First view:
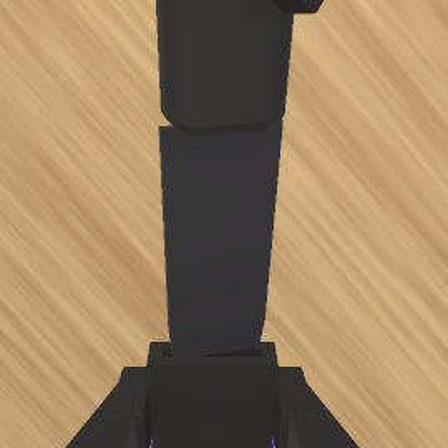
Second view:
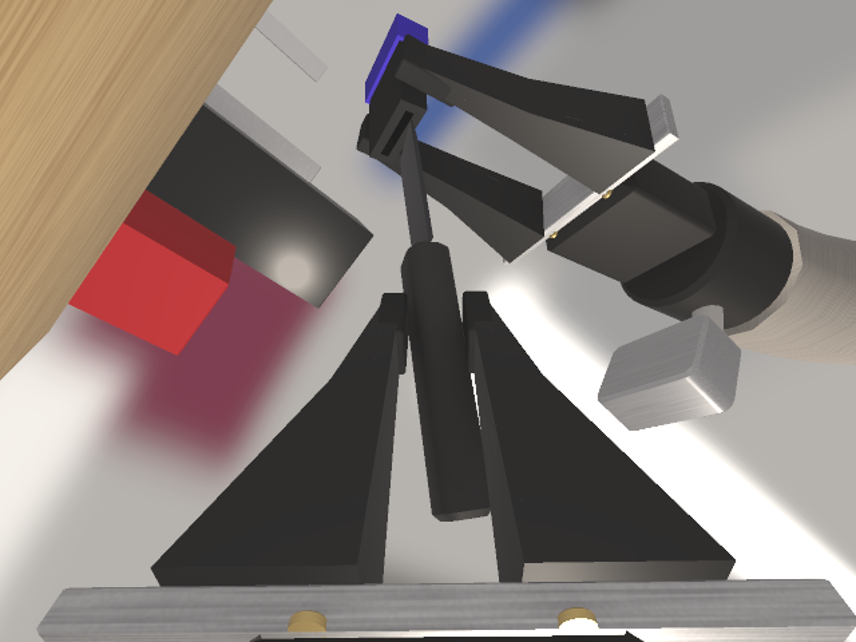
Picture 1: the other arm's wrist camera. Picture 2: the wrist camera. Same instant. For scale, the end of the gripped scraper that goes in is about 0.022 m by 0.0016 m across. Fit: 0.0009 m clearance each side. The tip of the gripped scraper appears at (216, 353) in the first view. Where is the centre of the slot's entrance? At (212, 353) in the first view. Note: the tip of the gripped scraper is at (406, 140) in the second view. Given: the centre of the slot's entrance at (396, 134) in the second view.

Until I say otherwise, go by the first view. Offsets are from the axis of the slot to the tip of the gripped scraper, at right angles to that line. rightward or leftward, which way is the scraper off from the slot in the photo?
rightward

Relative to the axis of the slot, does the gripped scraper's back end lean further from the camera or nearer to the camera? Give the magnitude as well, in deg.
6 degrees nearer

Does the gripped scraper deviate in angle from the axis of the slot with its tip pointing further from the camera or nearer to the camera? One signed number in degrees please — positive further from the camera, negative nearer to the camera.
+6

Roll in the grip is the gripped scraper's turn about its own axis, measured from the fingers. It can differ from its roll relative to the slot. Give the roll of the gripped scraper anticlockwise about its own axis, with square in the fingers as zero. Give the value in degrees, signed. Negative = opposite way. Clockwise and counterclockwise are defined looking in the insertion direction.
-15

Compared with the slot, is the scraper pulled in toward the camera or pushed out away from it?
Pulled in

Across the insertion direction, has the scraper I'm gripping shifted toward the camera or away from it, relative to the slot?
It has shifted toward the camera.

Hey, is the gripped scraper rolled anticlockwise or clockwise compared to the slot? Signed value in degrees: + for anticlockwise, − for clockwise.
+15

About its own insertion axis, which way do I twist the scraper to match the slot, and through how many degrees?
Clockwise, through 15 degrees.

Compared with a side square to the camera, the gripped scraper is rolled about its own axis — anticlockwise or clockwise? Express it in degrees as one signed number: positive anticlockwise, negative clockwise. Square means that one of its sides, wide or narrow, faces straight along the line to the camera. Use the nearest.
+16

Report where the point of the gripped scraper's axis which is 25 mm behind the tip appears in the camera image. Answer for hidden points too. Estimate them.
(218, 255)

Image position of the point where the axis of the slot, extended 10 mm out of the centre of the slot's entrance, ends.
(212, 316)

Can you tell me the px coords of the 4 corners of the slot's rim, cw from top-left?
(163, 349), (261, 349), (262, 356), (162, 356)

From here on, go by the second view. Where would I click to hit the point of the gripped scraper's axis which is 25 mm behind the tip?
(414, 194)

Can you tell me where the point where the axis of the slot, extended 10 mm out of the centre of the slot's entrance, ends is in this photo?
(396, 155)

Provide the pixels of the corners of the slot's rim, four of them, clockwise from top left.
(405, 110), (414, 113), (388, 156), (380, 153)

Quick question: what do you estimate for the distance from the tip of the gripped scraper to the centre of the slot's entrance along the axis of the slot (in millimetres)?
2.3

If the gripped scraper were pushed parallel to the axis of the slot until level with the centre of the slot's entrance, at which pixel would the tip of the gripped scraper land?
(406, 136)

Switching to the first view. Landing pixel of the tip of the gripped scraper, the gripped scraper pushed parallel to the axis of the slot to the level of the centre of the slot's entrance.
(216, 361)
